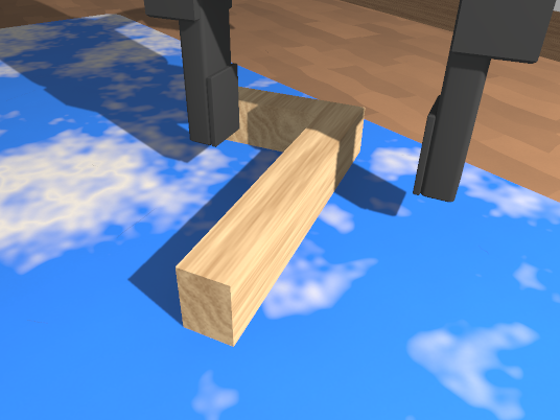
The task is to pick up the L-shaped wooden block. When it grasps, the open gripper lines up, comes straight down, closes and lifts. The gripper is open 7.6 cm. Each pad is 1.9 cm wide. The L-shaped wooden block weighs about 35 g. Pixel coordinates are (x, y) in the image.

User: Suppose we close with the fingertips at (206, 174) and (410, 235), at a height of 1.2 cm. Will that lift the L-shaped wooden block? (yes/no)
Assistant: yes
